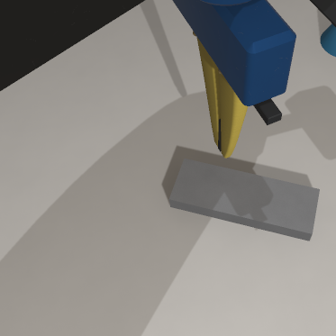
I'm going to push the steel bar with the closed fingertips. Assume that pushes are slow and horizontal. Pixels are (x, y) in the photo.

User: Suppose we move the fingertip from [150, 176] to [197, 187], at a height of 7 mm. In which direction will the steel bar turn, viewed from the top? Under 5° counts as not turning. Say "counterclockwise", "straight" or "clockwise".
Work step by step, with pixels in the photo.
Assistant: In the photo, it goes mostly right.
The center of mass is at [244, 198].
The push's line passes through the center of mass.
Pushing right, through the center of mass, slides it with almost no turn.
Answer: straight
